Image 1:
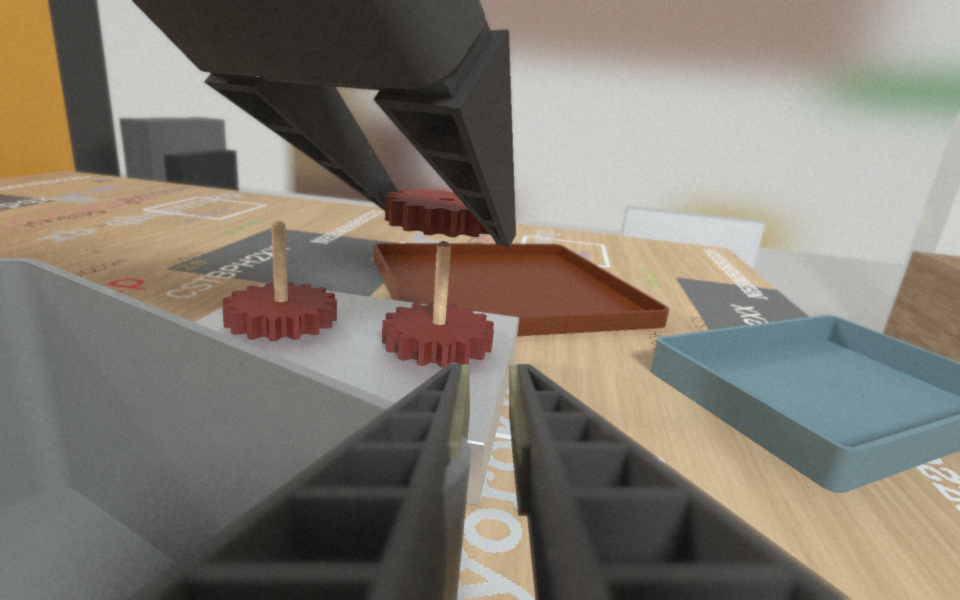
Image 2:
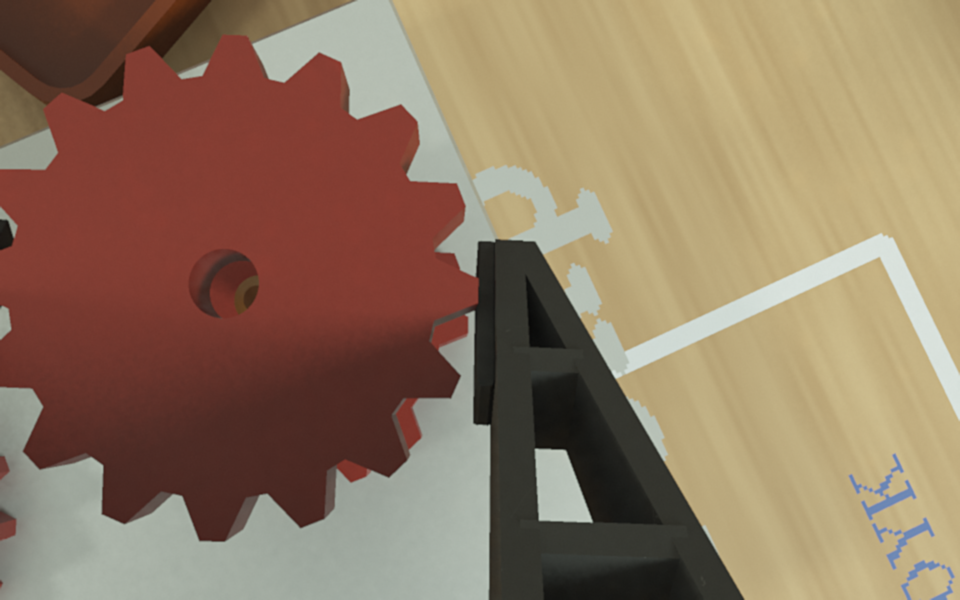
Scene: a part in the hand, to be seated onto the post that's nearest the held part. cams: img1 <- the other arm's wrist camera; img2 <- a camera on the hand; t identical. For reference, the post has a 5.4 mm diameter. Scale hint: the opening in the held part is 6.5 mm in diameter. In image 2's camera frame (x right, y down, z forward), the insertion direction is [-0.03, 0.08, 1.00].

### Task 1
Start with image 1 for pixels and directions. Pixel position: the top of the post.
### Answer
(444, 242)
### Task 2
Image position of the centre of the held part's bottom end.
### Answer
(445, 223)
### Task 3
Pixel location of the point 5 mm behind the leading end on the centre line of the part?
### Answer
(445, 210)
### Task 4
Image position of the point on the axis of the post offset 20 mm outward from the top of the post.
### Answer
(447, 191)
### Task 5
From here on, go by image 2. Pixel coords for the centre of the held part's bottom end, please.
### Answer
(242, 292)
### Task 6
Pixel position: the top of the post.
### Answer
(257, 299)
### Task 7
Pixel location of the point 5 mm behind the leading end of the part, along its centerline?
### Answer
(232, 288)
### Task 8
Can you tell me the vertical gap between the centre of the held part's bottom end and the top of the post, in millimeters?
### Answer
7.7
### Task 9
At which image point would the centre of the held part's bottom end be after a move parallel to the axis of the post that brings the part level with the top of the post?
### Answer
(255, 299)
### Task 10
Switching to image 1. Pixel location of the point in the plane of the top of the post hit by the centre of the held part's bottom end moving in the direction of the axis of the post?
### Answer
(443, 241)
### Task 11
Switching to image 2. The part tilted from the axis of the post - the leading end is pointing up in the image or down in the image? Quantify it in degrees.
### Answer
0 deg
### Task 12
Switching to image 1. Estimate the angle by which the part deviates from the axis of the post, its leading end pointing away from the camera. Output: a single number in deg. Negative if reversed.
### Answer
0
